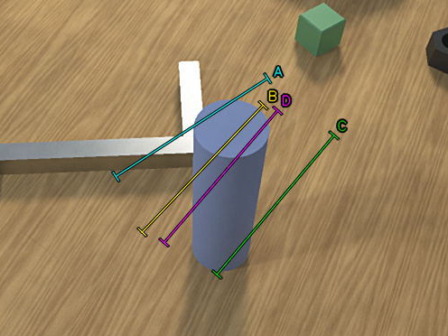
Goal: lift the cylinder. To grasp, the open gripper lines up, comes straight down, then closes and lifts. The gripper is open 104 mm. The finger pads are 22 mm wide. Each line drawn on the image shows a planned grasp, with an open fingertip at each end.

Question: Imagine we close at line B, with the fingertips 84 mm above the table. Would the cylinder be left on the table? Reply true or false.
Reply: false
